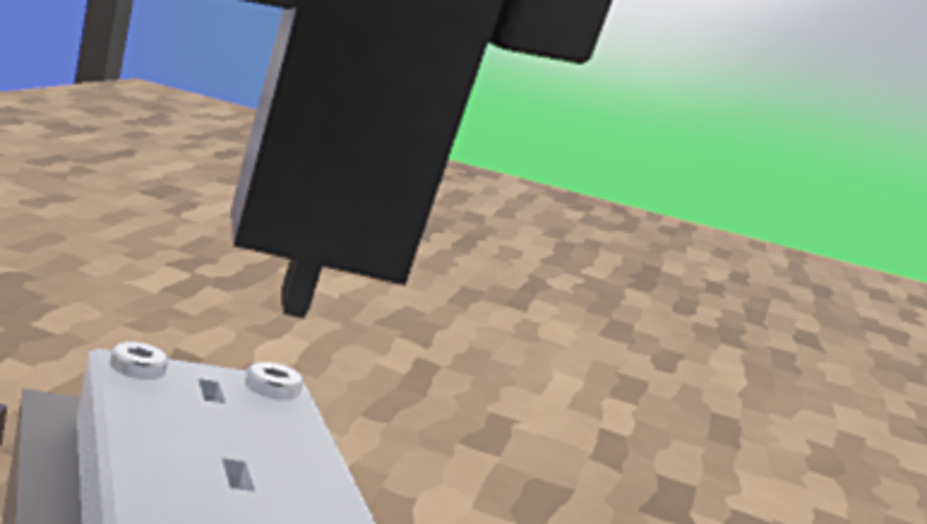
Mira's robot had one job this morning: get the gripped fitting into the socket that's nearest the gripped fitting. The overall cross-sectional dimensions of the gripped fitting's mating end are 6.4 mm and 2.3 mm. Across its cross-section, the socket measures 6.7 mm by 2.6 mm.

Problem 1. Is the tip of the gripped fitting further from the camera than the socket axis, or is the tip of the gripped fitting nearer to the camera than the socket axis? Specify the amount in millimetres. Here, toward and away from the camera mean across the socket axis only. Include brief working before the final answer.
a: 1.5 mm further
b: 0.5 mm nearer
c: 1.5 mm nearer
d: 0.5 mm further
Tip at [291, 309], socket at [238, 474]
Gap along the axis ≈ 17.3 mm
Pushed straight in, it lands at [247, 470]
Its miss has a component of 6.2 px further from the camera
Scale that way ≈ 4.16 px/mm
Offset = 6.2 / 4.16 = 1.5 mm
Answer: a
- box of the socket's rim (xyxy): [220, 457, 256, 492]
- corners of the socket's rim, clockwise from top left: [220, 457], [245, 461], [256, 492], [230, 488]
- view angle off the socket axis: 65 deg
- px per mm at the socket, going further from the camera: 4.2
